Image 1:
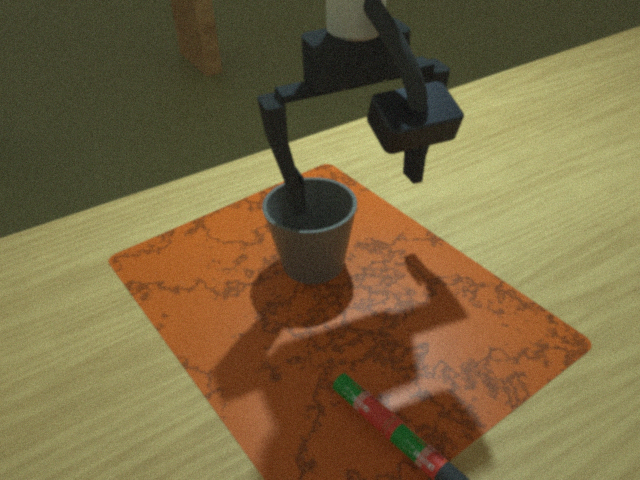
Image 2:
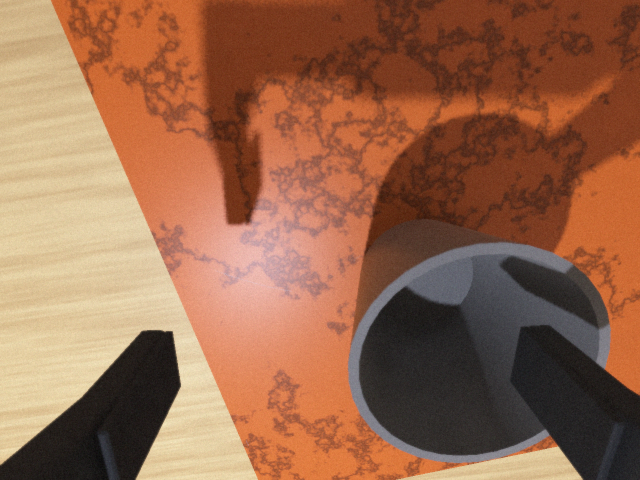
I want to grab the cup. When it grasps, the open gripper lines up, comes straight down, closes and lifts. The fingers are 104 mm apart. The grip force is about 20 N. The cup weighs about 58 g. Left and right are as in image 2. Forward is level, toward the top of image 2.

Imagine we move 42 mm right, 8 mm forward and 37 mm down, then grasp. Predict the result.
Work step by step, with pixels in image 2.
Open fingertips: [314, 281] and [573, 278]
Their height above the table: 36 mm
Way in: clear.
The fingers overlap it by 34 mm from their tips.
Width at the pads: 82 mm
Once gripped, the pads press on it head-on.
Weight: about 58 g
Center of mass: [439, 306], 15 mm horizontally from the middle of where it's gripped
The pads can hold that.
Answer: It's held firmly, and lifts cleanly.

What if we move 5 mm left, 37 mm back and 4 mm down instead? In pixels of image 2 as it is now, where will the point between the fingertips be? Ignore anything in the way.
[329, 437]

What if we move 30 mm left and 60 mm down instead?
[271, 275]

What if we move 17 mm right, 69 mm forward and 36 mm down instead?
[393, 118]

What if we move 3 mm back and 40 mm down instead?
[338, 301]

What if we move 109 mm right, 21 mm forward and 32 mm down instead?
[627, 253]

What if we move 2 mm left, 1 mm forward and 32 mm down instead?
[334, 303]
